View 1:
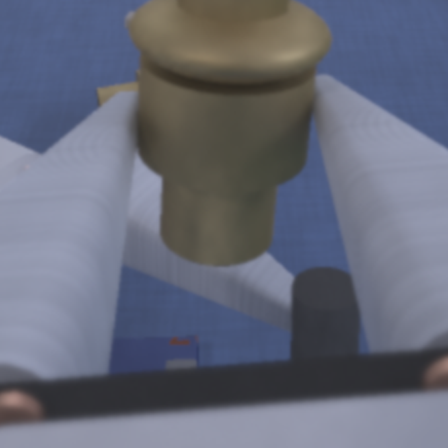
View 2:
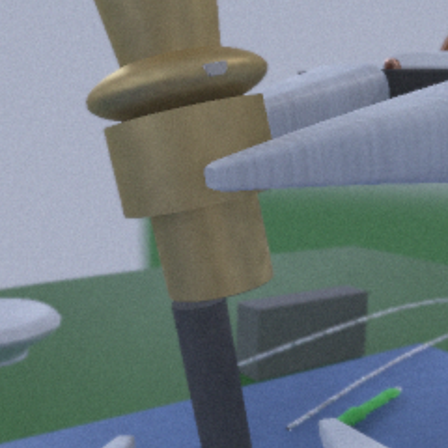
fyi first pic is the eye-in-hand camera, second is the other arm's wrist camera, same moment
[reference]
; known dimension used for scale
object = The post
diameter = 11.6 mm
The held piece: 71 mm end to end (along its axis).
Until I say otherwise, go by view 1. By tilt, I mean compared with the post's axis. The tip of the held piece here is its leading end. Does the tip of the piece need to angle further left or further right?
Further right

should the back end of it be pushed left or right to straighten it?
left

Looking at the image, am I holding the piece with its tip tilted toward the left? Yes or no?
Yes

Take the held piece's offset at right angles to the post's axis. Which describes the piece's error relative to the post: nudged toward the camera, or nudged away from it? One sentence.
It's nudged away from the camera.

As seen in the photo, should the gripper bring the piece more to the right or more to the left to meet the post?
It should bring it more to the right.

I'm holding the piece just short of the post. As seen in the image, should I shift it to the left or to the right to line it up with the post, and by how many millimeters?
To the right, 18.5 mm

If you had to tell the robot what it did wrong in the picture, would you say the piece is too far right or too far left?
I'd say it's too far left.
